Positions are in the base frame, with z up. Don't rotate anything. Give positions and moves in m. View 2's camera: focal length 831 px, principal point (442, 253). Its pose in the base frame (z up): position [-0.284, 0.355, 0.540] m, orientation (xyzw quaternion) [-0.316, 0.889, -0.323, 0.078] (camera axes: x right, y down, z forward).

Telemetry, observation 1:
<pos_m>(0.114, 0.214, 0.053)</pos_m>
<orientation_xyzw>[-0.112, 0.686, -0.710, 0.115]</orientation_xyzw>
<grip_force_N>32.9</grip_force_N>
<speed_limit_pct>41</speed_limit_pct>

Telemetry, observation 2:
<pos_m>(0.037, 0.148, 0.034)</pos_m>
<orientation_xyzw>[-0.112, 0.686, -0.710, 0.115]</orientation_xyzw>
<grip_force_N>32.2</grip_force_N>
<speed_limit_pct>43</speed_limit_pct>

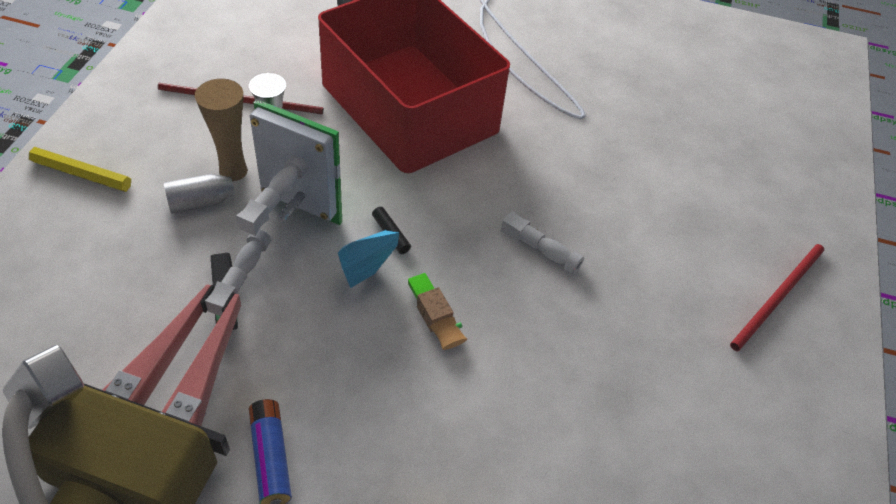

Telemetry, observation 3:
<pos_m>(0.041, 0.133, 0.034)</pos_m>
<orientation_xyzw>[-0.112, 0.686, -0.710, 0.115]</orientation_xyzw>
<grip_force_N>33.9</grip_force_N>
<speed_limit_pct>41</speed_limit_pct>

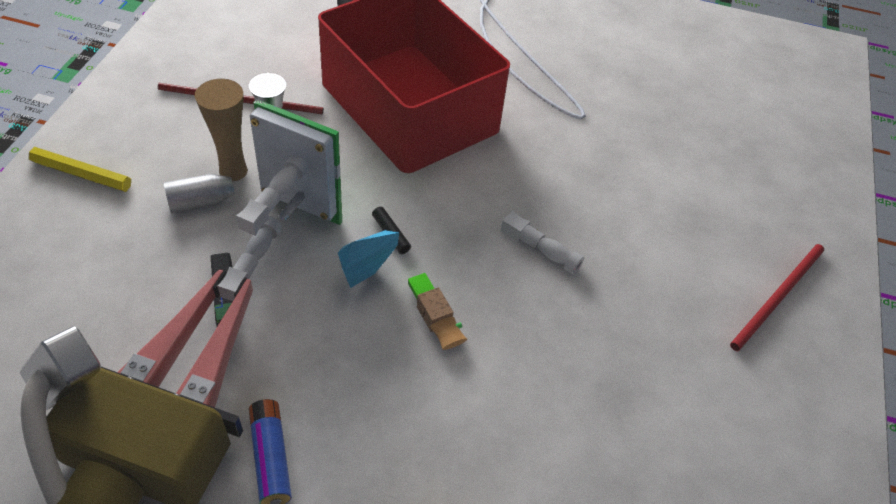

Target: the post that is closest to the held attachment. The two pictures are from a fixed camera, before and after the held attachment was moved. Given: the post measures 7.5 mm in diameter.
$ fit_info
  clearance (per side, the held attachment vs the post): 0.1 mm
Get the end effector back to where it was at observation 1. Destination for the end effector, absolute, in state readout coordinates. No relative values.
(0.114, 0.214, 0.053)
